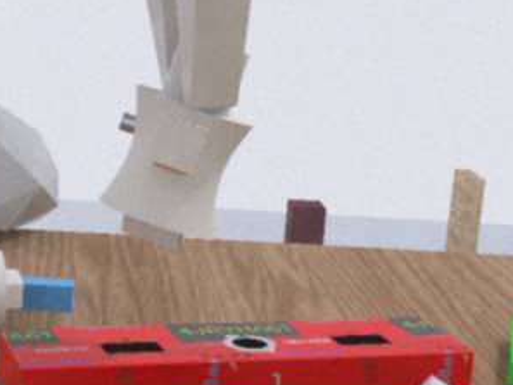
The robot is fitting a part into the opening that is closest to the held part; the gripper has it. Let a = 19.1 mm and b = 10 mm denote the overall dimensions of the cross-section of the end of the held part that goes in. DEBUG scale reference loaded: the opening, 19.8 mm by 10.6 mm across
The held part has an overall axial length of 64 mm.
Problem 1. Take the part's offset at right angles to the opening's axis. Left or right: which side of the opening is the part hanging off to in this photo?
right
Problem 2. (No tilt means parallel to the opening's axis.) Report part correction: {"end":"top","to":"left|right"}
{"end":"top","to":"left"}
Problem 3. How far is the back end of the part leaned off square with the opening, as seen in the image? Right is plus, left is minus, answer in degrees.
14.7°
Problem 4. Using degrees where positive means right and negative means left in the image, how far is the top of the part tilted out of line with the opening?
14.7°
